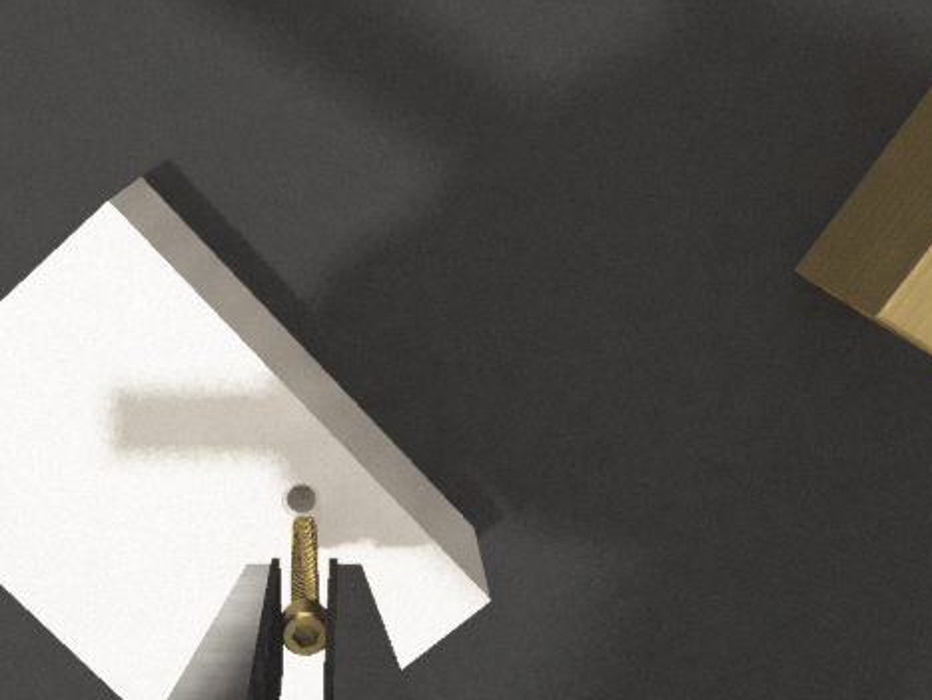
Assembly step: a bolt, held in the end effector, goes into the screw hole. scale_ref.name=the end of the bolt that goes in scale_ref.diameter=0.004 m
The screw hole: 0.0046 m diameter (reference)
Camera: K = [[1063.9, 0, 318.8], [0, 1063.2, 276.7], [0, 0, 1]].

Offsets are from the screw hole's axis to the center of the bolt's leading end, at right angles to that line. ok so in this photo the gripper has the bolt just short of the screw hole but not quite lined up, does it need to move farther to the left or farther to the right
farther to the left
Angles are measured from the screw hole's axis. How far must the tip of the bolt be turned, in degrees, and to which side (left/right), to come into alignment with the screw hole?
3 degrees, right
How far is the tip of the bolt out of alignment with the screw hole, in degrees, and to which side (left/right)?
3 degrees, left
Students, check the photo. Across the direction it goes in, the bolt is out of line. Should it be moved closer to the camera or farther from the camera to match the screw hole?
Closer
